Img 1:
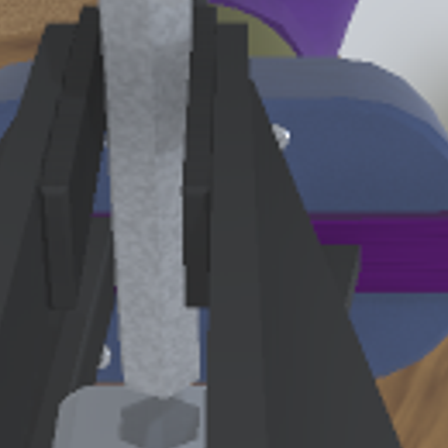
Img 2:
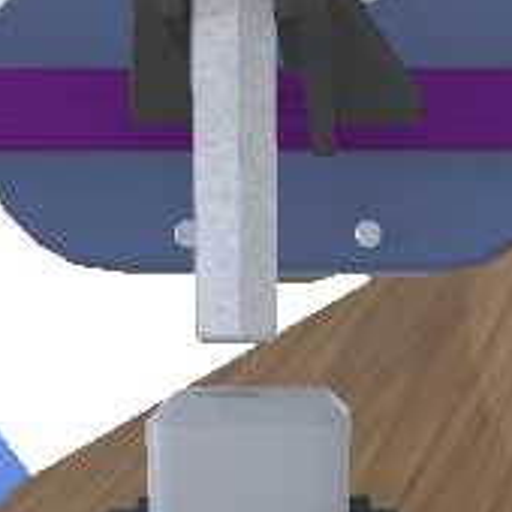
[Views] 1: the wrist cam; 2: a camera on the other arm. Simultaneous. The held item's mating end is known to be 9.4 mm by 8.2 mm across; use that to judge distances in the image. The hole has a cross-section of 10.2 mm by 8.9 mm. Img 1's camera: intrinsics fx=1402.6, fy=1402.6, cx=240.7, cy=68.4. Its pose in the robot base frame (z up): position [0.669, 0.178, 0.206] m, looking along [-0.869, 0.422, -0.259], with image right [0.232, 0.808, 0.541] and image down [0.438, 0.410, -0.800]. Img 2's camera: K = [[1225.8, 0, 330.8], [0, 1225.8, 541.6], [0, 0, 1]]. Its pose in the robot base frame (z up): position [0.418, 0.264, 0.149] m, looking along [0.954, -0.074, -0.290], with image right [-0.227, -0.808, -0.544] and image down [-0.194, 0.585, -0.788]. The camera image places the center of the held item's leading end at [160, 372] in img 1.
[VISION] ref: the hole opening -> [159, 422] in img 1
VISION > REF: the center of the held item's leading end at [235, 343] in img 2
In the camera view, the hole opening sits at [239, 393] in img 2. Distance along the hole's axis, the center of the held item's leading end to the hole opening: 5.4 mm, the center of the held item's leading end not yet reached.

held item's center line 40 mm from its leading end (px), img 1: [146, 61]
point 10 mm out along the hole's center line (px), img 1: [156, 350]
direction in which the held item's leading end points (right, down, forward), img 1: [0.00, 0.86, 0.52]
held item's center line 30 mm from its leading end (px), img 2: [233, 44]
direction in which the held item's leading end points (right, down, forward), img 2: [0.00, 0.99, 0.12]
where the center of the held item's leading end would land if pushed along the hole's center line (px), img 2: [236, 395]
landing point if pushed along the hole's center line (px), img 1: [161, 411]

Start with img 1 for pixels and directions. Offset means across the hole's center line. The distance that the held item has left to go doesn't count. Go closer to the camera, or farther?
Closer.

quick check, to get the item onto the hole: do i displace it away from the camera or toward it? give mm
toward the camera, 1.9 mm

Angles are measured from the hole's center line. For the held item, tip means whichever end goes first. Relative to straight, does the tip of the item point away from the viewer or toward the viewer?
away

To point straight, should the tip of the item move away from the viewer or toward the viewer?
toward

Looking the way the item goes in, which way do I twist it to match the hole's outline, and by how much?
Clockwise, 9.8°

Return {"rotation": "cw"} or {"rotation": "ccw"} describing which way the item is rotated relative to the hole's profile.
{"rotation": "ccw"}
